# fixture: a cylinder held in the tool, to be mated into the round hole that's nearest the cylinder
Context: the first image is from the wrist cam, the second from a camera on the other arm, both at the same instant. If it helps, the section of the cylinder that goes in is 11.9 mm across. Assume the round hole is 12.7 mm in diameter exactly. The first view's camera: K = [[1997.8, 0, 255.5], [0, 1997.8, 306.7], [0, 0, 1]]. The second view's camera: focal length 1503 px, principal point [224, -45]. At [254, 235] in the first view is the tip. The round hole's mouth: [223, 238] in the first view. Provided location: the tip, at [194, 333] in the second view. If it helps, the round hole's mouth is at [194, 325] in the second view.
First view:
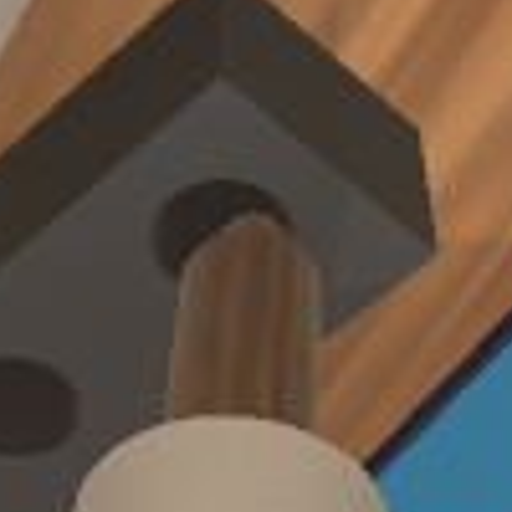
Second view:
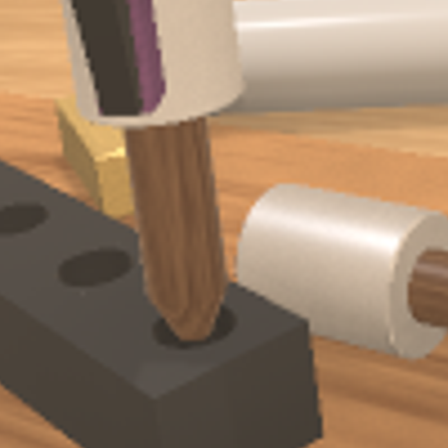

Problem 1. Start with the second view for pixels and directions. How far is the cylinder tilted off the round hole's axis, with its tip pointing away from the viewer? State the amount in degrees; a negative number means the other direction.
-4

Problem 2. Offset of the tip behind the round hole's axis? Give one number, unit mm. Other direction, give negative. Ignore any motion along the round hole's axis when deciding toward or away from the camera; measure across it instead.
-2.8

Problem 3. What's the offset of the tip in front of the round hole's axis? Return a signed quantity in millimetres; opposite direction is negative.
2.8

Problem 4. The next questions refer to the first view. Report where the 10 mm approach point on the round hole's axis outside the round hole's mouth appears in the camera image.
[224, 311]

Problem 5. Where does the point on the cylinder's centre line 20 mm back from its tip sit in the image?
[242, 389]

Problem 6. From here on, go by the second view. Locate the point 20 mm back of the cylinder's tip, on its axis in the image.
[175, 202]

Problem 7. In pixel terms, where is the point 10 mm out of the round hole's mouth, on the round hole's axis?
[184, 263]

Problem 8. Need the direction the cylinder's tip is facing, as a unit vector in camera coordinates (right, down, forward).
[0.13, 0.97, 0.19]

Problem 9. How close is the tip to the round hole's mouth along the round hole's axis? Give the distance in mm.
0.3 mm

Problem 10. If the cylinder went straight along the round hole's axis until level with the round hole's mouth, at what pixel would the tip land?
[194, 335]

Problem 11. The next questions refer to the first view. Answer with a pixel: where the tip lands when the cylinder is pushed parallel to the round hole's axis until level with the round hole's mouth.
[254, 232]

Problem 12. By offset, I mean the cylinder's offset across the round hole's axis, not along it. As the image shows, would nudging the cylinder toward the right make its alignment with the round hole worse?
Yes

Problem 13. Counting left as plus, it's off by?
-2.8 mm
